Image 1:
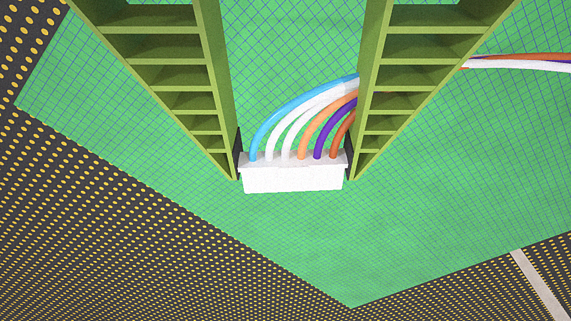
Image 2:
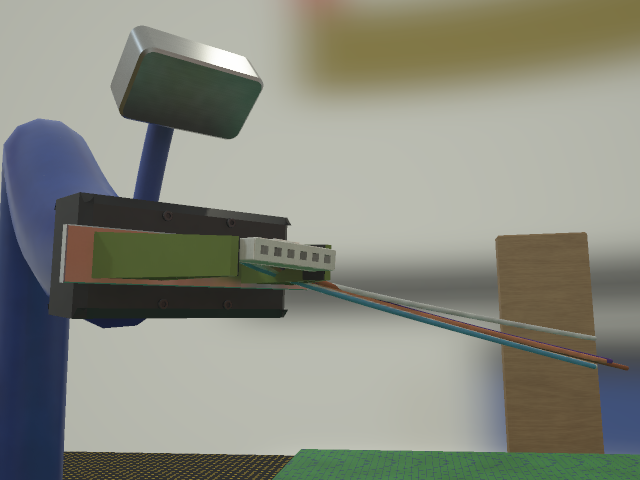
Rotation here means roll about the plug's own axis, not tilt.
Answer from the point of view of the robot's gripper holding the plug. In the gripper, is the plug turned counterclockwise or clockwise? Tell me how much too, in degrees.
counterclockwise, 3°
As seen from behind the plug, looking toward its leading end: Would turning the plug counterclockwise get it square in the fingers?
no
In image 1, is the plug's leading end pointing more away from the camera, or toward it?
away
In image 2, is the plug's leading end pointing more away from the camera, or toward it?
toward
